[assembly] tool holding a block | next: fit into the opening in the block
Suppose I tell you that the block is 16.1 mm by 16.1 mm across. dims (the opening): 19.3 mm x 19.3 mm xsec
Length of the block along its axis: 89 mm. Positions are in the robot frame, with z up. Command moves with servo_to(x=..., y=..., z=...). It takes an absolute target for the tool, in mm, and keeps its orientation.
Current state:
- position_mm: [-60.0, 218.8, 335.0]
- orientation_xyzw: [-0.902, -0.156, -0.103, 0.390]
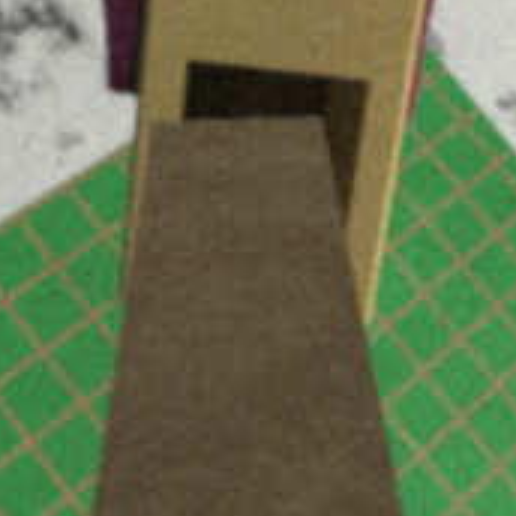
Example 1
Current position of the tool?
[-60.0, 218.8, 335.0]
